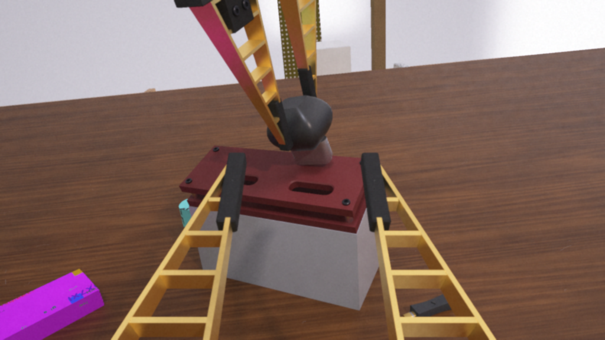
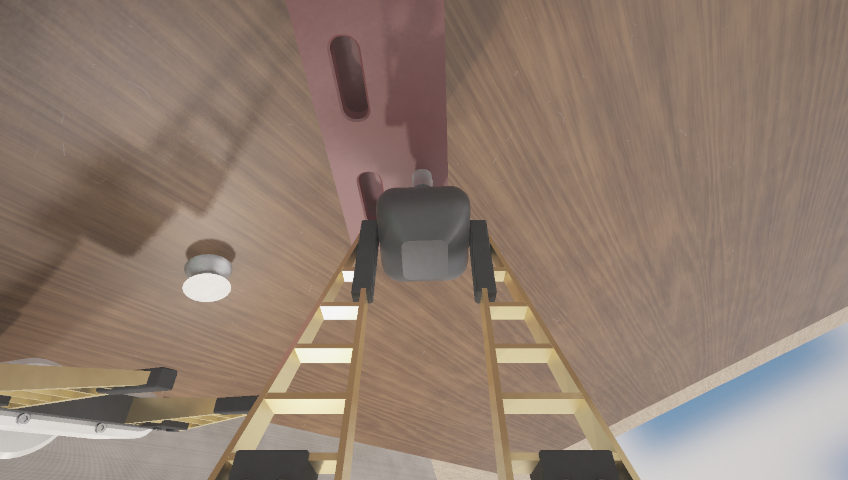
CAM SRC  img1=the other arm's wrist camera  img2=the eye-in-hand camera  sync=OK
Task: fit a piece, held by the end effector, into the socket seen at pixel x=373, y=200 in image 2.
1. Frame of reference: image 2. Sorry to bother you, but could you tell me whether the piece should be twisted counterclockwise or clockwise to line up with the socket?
Counterclockwise
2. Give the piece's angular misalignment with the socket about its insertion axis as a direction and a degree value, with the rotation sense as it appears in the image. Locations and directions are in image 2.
clockwise 2.2 deg
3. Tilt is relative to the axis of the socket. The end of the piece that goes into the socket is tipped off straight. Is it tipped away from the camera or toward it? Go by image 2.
away
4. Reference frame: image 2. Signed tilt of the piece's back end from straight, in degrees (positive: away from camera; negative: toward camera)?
-10.5°
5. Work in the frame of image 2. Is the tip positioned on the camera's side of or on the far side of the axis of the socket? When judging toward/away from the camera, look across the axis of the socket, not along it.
camera's side
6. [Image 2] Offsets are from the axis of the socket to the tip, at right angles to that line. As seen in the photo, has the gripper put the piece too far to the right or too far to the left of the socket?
It has put it too far to the right.
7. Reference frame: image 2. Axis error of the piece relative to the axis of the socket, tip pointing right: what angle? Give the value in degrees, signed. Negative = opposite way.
-0.3
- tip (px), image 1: [315, 161]
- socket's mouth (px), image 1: [310, 187]
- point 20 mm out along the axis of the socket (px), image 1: [304, 163]
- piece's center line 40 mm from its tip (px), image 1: [294, 111]
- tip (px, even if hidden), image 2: [422, 194]
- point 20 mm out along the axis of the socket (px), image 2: [369, 231]
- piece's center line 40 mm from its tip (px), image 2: [424, 249]
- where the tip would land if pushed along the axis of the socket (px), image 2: [422, 190]
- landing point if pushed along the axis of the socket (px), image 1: [316, 164]
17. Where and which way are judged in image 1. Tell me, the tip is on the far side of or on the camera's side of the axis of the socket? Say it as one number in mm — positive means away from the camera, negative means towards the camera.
+22.0
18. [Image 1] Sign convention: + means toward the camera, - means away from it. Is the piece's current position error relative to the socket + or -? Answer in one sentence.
The error is -.
